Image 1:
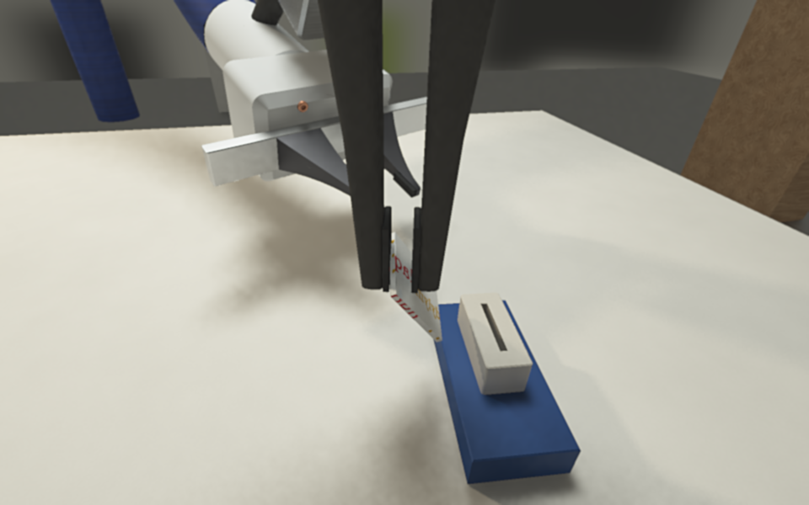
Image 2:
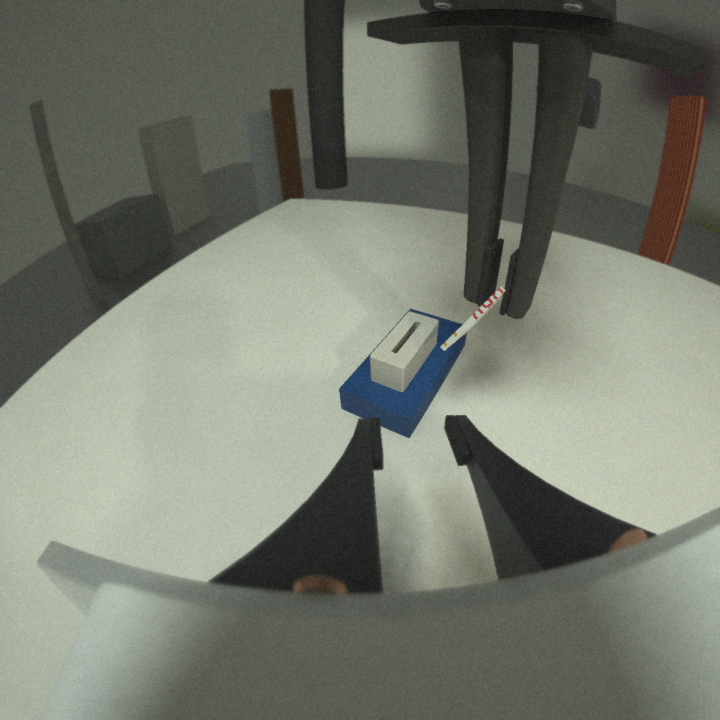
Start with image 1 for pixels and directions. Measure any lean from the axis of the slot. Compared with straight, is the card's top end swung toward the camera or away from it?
The top end is swung toward the camera.
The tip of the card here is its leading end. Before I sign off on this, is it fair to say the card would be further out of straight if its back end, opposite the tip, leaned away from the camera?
No
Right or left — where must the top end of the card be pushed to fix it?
It must be pushed to the right.
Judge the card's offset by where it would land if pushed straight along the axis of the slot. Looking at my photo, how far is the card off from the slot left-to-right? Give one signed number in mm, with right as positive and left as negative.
-21 mm
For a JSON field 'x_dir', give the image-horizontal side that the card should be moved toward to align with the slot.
right
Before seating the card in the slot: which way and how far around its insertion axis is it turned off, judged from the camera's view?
clockwise 8°
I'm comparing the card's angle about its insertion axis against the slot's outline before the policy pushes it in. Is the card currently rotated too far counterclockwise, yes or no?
No.
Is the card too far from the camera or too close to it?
Too close to the camera, by 5 mm.
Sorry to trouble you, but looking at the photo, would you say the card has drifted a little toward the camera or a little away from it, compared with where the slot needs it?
toward
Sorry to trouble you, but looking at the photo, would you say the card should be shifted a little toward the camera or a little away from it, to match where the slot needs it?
away
